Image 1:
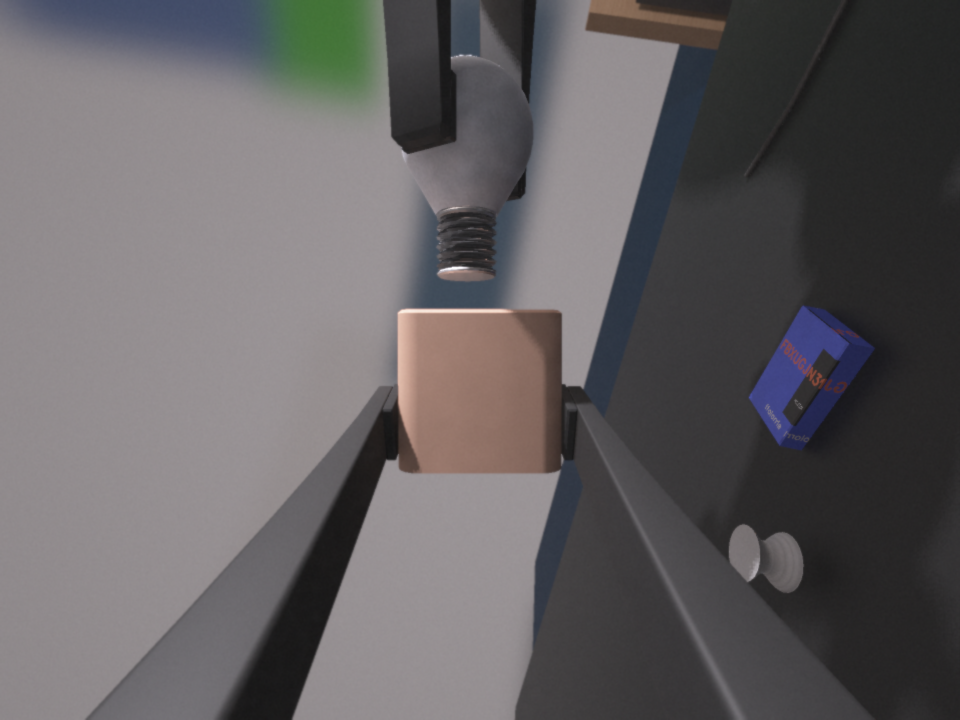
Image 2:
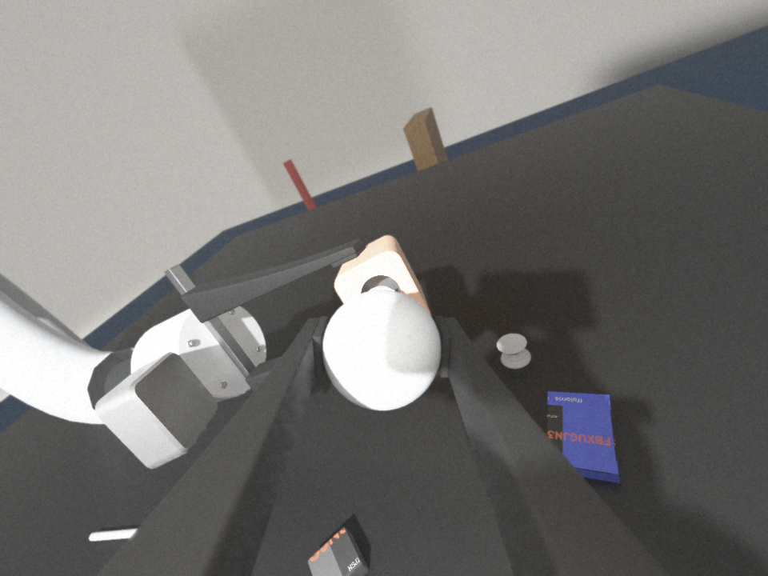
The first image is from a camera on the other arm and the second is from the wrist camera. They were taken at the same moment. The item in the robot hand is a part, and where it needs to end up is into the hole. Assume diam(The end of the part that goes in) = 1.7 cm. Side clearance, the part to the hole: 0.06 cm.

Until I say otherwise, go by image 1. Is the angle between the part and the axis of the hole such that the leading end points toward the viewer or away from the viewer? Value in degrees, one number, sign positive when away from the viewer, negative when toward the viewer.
0
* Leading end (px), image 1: (466, 277)
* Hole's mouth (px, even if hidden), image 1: (464, 314)
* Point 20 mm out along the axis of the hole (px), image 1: (464, 242)
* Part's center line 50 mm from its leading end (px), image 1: (466, 95)
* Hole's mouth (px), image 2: (380, 294)
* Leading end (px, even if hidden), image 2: (381, 303)
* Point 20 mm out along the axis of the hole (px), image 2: (380, 311)
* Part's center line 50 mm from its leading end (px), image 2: (382, 367)
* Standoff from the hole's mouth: 10 mm
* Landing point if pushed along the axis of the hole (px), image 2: (381, 295)
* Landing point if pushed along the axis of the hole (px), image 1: (466, 314)
